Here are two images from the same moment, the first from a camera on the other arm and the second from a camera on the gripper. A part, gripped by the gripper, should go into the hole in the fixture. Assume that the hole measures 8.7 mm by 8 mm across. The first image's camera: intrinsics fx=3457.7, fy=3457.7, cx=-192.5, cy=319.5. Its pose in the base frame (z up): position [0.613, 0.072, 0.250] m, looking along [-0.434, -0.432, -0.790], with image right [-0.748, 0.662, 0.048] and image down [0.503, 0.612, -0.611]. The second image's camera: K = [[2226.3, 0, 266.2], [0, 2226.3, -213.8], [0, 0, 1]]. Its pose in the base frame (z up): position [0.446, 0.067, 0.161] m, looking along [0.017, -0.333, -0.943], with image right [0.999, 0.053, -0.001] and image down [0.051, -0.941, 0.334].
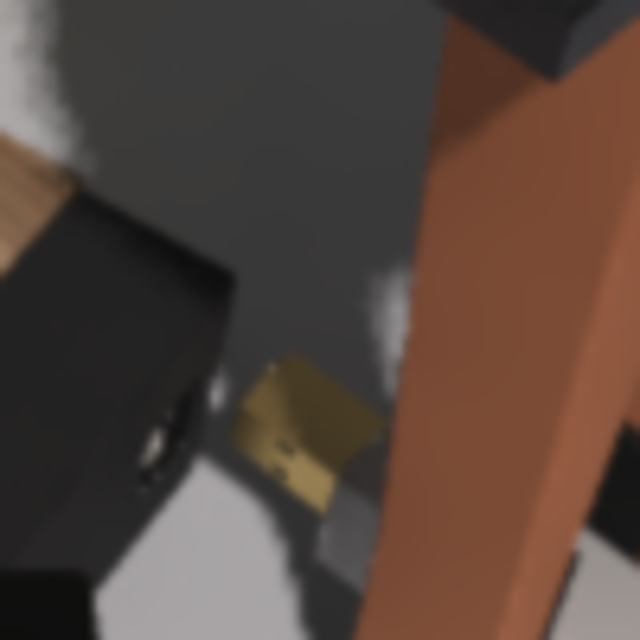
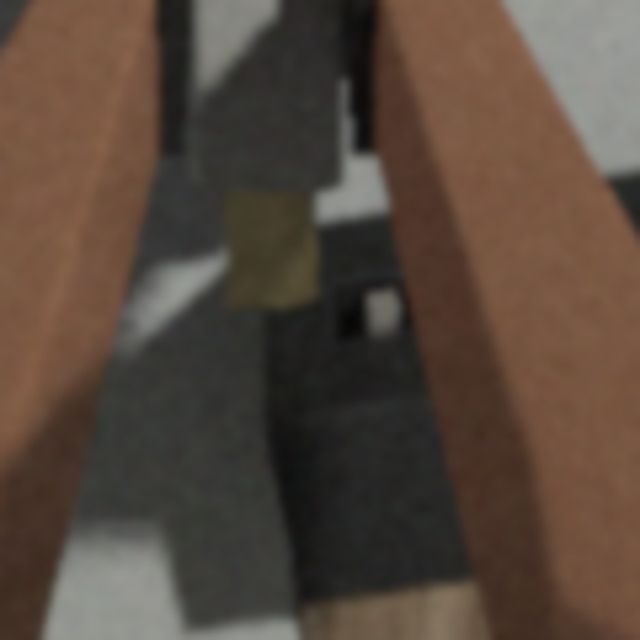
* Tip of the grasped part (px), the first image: (259, 399)
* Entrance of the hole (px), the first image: (163, 443)
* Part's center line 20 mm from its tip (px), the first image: (434, 532)
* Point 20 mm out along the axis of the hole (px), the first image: (358, 555)
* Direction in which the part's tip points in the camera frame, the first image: [-0.71, -0.57, 0.40]
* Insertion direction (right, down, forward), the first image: [-0.82, -0.48, 0.32]
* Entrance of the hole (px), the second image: (381, 305)
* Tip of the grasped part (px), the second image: (272, 282)
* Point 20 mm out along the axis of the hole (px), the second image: (340, 92)
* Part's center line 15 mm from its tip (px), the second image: (269, 119)
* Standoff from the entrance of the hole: 5 mm
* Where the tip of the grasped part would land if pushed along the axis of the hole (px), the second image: (283, 332)
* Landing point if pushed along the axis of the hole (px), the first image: (213, 373)
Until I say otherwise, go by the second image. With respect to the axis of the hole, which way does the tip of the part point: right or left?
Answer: Left
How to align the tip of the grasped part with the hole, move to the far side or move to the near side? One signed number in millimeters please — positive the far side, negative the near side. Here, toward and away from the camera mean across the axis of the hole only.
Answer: 1
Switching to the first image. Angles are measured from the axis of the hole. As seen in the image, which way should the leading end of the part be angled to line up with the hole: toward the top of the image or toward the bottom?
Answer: bottom
